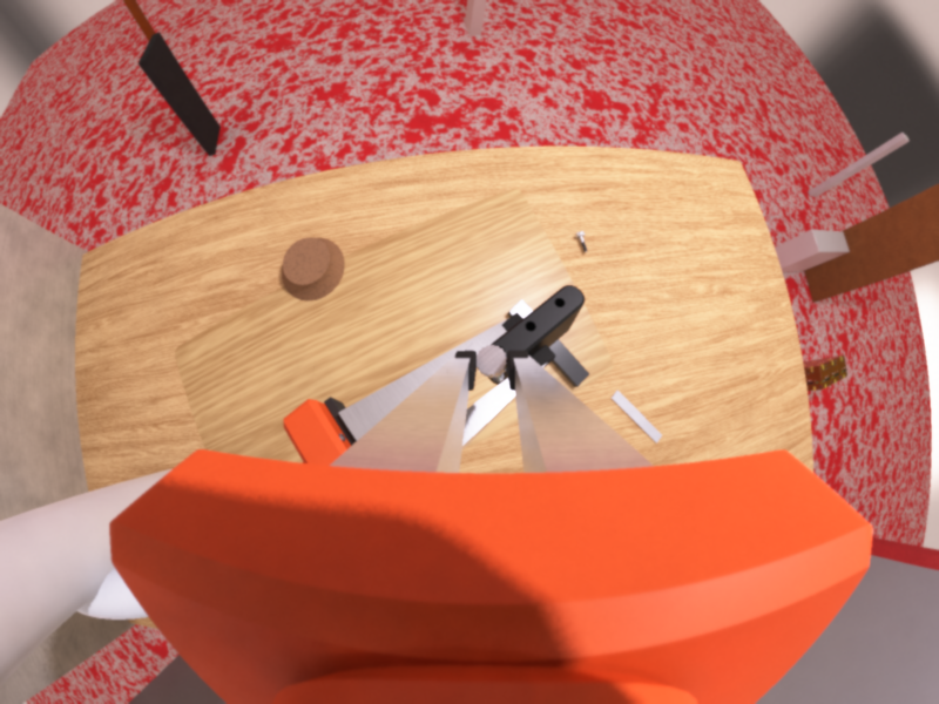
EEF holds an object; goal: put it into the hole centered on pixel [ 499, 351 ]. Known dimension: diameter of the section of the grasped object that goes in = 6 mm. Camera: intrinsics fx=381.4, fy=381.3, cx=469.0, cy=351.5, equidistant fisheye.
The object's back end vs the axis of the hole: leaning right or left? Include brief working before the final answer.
Leading end at (498, 377)
30 mm back along its center line: (491, 360)
If it were straight, that would be at (501, 360)
The difference has a component of 9.9 px left
At about 2.19 px/mm, that's 9.9 / 2.19 = 4.5 mm
Its back end leans asin(4.5 / 30) = 9° that way, so its leading end points right
=> left
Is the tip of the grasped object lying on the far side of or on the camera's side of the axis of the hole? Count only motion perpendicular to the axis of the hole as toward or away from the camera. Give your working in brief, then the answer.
Leading end at (498, 377), hole at (499, 351)
Gap along the axis ≈ 3.5 mm
Pushed straight in, it lands at (498, 378)
Its miss has a component of 26.9 px towards the camera
Scale that way ≈ 1.76 px/mm
Offset = 26.9 / 1.76 = 15.3 mm
=> camera's side
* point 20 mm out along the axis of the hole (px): (500, 339)
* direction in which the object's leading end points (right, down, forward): [0.18, 0.31, 0.93]
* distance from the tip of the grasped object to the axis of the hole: 15.4 mm
